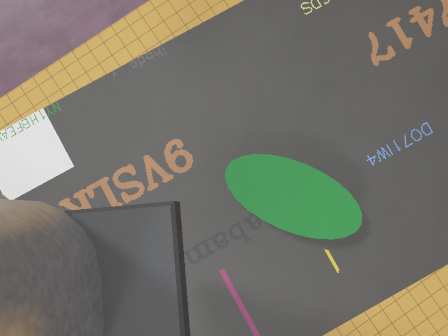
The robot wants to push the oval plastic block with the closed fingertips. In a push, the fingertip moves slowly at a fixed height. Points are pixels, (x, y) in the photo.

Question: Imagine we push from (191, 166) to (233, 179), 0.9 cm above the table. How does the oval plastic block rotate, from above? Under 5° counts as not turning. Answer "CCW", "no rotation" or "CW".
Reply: no rotation

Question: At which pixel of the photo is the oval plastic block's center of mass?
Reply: (291, 196)

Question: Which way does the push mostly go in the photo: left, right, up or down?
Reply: right
